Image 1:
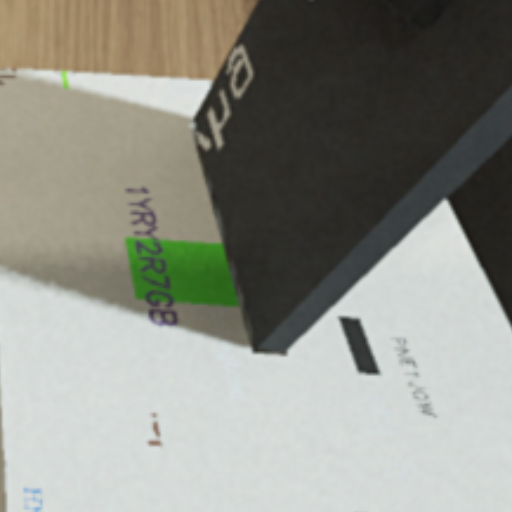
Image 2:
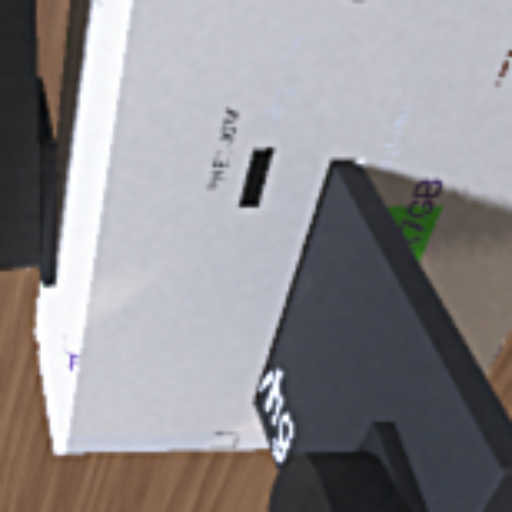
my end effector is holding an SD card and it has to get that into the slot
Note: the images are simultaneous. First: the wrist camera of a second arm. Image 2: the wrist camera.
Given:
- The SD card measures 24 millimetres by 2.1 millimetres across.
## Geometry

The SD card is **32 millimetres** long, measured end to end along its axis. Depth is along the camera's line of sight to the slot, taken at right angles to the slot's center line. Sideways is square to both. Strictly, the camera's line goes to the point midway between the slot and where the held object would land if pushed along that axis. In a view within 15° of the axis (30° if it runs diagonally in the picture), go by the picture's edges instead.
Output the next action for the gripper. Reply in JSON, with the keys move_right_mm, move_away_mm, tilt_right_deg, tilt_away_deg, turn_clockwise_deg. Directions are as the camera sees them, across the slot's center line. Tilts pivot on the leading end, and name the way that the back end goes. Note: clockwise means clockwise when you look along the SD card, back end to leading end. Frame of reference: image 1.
{"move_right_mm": 0.0, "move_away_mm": 0.0, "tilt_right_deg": 0, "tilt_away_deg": 0, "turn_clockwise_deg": 0}
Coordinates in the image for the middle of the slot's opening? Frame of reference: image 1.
(232, 224)
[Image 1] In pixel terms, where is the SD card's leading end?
(233, 223)
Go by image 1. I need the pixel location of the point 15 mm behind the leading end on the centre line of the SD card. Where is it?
(351, 60)
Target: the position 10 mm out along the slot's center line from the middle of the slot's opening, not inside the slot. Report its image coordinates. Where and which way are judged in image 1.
(304, 125)
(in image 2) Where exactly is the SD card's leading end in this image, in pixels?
(302, 296)
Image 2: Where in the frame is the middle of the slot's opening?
(301, 295)
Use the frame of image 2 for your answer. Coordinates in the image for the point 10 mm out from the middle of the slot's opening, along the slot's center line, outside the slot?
(336, 374)
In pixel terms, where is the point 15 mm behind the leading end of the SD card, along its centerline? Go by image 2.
(357, 420)
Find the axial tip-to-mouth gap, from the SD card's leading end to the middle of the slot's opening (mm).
0.2 mm
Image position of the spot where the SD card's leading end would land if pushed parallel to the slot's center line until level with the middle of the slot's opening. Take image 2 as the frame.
(301, 295)
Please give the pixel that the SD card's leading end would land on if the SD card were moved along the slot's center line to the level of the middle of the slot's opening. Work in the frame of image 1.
(232, 224)
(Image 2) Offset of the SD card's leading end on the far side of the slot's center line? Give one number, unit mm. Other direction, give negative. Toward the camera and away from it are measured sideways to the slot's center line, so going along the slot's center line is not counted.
0.0
